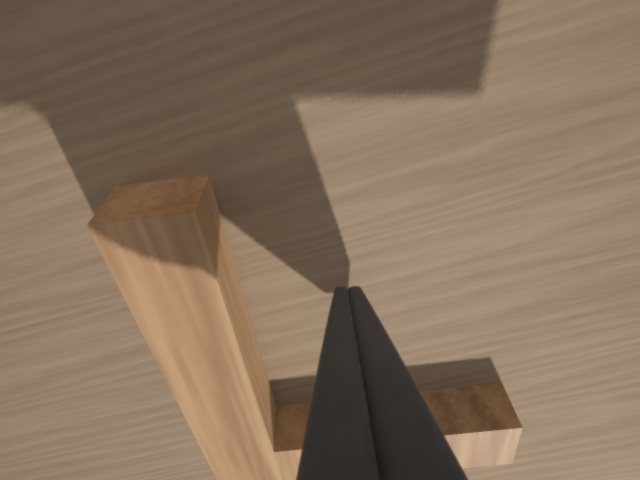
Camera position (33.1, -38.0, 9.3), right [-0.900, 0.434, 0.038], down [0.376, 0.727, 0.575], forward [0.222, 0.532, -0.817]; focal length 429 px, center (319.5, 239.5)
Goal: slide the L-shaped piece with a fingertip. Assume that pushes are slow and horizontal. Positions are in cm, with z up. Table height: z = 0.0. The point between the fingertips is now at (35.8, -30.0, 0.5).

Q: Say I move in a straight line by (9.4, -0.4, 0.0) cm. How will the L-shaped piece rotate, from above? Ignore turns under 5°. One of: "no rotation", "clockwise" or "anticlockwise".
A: anticlockwise

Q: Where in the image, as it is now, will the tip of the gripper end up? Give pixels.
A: (77, 393)

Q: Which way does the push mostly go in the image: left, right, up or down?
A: left

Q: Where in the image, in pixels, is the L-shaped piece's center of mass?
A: (297, 397)

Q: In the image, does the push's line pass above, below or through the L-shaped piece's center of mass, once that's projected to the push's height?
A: Above it
